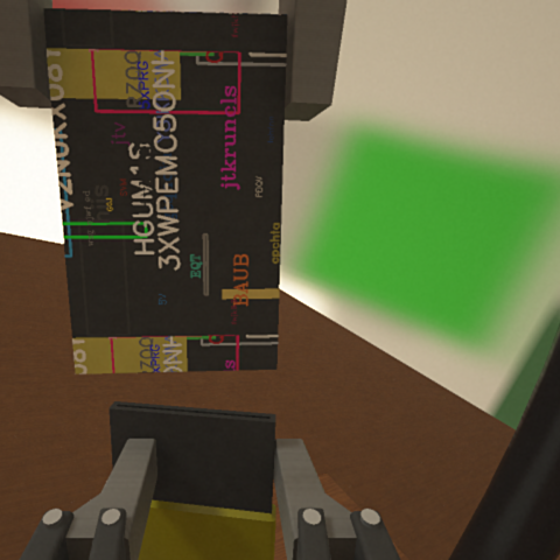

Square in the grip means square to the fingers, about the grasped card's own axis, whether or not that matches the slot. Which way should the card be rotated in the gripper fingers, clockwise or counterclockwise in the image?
Counterclockwise
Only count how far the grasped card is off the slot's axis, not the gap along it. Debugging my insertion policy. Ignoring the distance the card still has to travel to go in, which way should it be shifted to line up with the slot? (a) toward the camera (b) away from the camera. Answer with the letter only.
b
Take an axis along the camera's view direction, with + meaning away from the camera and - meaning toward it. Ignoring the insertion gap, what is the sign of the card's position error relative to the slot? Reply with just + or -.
-
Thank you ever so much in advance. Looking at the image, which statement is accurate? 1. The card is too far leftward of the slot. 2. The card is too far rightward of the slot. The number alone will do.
1
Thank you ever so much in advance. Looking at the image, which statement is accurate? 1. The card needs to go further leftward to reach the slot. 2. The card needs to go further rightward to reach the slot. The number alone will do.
2
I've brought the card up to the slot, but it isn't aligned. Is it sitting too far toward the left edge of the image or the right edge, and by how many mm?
The left edge, 3.9 mm
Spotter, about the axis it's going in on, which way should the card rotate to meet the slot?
Clockwise
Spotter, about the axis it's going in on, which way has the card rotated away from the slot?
Counterclockwise
